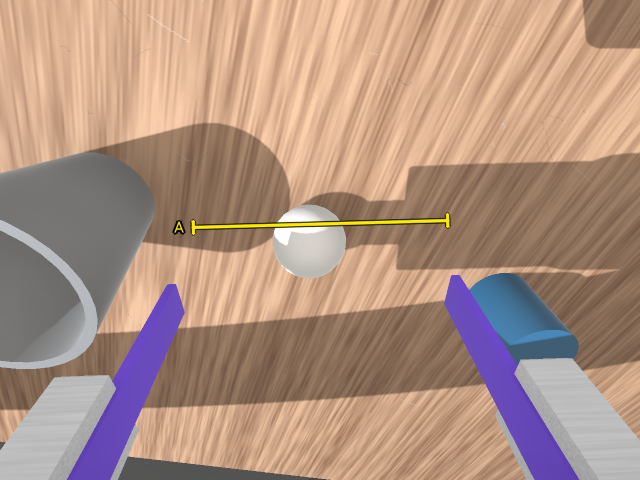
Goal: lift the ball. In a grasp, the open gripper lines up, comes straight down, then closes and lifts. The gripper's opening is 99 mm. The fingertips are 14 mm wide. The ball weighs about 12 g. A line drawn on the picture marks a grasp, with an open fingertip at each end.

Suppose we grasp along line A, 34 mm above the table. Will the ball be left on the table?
Yes.
